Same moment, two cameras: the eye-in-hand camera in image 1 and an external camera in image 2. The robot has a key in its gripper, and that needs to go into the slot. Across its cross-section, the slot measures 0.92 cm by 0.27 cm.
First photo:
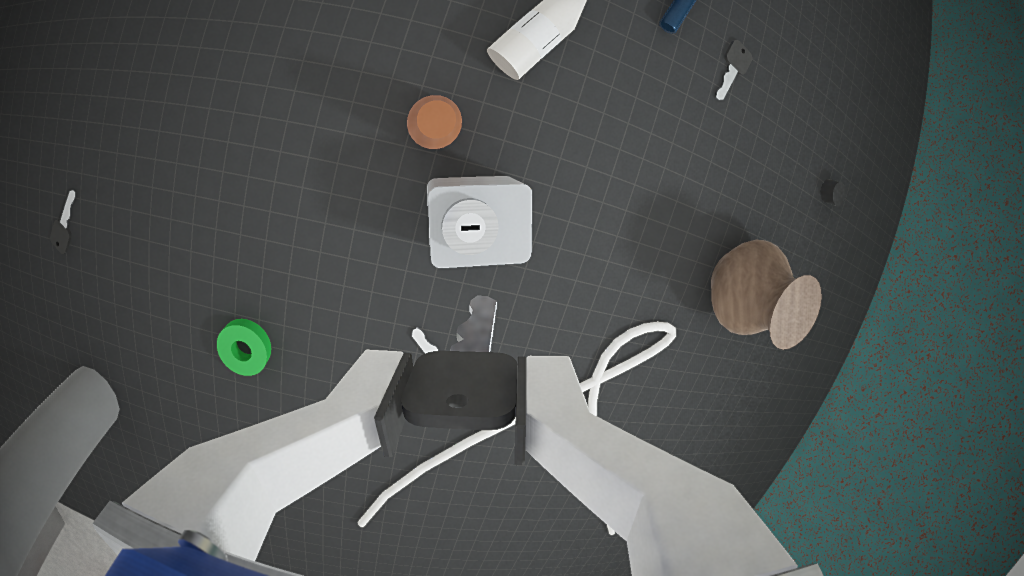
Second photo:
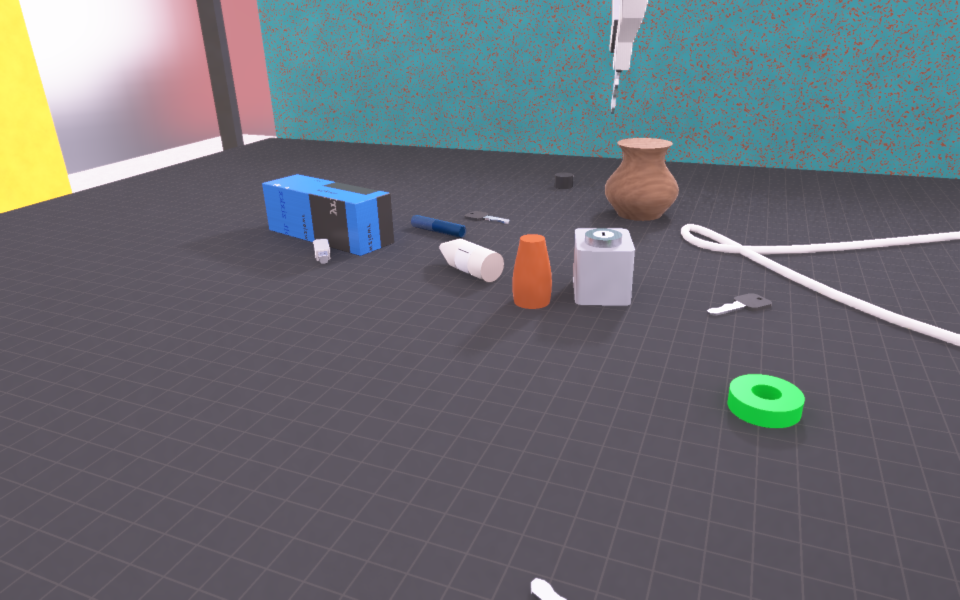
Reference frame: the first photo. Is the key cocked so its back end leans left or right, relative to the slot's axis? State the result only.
left
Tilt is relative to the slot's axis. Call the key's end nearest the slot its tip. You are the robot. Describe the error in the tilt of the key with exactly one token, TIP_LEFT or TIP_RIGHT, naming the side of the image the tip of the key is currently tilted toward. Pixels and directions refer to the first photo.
TIP_RIGHT
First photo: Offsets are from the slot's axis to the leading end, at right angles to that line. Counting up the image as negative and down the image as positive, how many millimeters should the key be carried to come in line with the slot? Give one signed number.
-0.8 mm
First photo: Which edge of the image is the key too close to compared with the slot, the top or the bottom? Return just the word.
bottom
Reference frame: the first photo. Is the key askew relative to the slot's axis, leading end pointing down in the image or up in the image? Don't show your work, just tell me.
up
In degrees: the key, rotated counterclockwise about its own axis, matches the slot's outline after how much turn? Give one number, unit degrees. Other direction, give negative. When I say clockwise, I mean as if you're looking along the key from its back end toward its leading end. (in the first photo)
0
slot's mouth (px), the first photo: (470, 227)
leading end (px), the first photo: (481, 299)
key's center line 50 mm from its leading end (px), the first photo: (455, 417)
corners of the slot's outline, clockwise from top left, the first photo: (460, 225), (479, 224), (480, 230), (461, 231)
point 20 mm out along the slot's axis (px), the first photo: (475, 237)
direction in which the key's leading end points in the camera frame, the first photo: [0.03, -0.40, 0.92]
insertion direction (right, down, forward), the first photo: [-0.21, -0.35, 0.91]
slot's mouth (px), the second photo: (603, 234)
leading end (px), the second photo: (612, 113)
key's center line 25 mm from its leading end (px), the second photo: (616, 76)
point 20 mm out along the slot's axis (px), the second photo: (605, 208)
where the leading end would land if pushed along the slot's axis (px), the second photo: (605, 237)
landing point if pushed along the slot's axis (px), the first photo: (456, 230)
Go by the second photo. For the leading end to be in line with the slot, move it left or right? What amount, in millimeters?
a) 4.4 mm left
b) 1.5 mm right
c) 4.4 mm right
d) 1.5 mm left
d
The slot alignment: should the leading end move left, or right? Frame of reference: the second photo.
left
